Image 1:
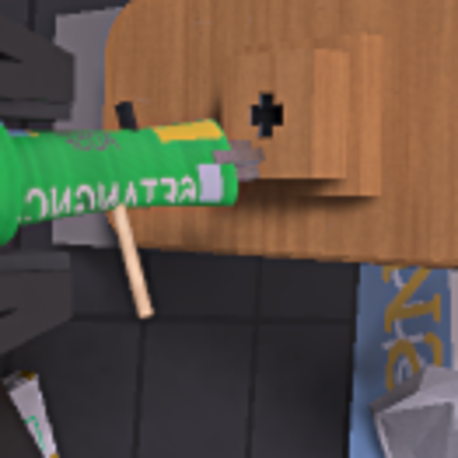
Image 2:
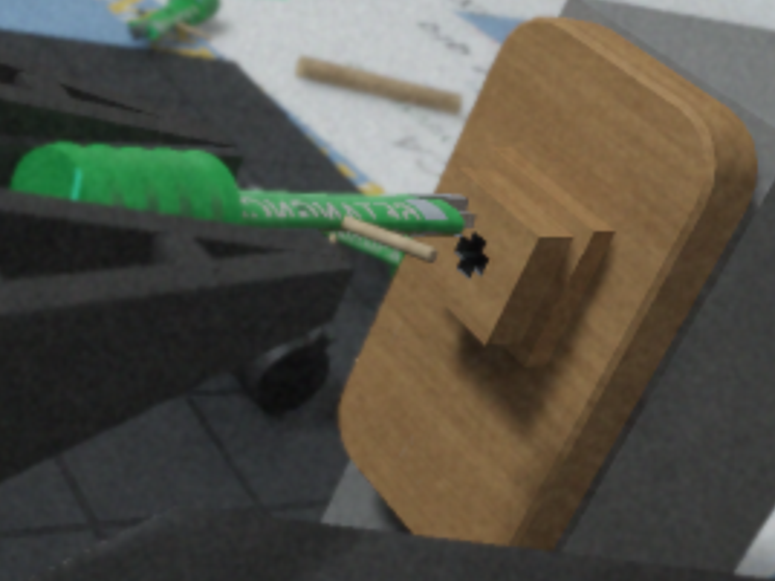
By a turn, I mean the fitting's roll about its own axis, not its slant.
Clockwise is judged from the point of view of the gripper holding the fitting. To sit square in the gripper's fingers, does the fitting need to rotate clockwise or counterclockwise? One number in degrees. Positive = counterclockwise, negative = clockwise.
-18
